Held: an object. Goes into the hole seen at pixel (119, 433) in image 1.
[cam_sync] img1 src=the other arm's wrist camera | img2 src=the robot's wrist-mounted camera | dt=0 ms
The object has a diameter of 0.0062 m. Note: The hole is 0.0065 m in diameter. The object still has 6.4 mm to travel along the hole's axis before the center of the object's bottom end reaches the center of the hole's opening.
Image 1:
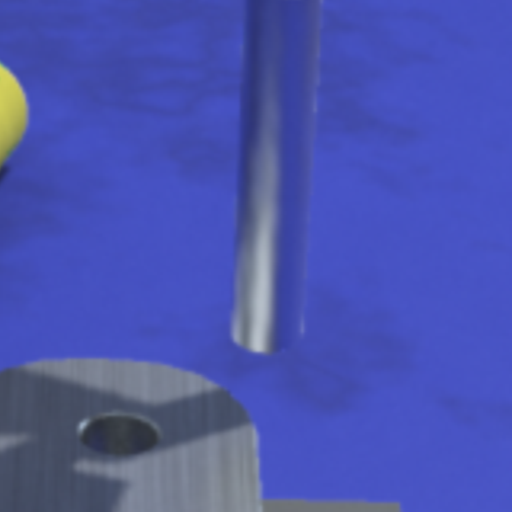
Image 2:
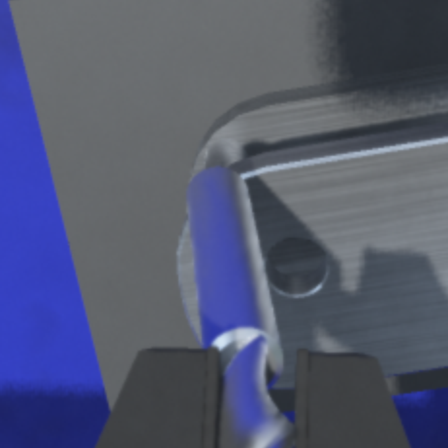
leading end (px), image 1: [266, 337]
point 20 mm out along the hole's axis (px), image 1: [129, 223]
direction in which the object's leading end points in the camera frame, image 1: [-0.06, 0.84, 0.54]
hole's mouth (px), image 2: [296, 267]
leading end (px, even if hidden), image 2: [216, 193]
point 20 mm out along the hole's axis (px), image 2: [296, 357]
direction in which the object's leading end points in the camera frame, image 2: [-0.11, -0.36, 0.93]
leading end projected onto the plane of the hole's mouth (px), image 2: [219, 170]
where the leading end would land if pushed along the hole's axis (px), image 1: [262, 401]
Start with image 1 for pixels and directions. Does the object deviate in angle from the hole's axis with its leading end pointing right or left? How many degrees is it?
right, 1°
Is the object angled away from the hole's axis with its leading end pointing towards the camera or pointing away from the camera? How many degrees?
away, 6°
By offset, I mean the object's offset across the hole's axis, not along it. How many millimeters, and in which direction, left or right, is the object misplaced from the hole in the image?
12 mm, right
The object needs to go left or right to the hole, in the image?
Left
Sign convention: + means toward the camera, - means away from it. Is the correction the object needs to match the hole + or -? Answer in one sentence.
The correction is +.
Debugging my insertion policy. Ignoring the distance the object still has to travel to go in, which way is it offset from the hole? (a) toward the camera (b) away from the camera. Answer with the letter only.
b
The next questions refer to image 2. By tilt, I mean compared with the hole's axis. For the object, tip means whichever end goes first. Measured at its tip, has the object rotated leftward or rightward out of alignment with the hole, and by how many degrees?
Leftward, 6°
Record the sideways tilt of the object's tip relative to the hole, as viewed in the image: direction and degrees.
Left, 6°
